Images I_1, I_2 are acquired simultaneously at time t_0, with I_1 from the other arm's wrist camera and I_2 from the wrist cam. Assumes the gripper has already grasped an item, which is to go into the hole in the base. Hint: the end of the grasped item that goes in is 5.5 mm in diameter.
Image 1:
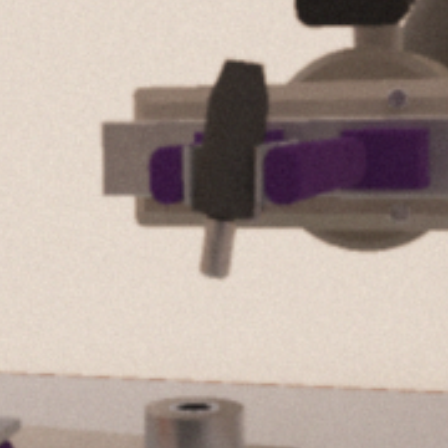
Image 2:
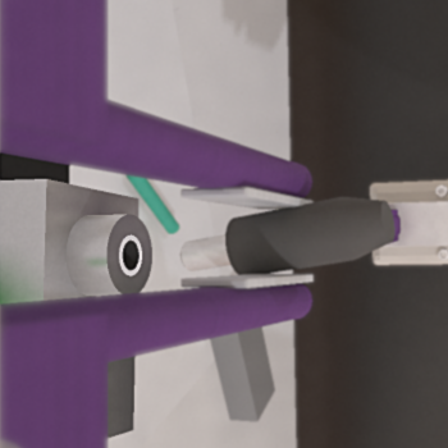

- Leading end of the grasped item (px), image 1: x=213, y=277
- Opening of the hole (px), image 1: x=194, y=407
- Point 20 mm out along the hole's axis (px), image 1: x=191, y=286
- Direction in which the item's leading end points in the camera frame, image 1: [-0.14, 0.99, 0.02]
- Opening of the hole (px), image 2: x=130, y=255
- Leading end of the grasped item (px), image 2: x=186, y=257
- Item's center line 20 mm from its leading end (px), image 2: x=287, y=239
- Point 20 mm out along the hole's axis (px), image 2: x=220, y=255
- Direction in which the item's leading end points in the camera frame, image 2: [-0.94, 0.15, 0.32]
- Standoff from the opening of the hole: 19.8 mm
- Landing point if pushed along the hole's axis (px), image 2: x=90, y=257
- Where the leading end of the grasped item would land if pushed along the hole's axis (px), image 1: x=215, y=390
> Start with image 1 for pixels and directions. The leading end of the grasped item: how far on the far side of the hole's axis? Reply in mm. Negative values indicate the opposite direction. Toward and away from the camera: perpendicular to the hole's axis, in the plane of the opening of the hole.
13.1
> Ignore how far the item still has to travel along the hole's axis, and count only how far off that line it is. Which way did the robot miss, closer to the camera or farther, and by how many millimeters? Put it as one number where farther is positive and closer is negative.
+13.1 mm
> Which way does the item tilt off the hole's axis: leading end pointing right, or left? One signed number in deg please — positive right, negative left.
-9.3
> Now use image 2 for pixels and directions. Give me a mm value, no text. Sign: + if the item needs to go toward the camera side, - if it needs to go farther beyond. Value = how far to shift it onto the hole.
-13.6
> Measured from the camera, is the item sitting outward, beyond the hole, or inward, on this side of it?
Inward
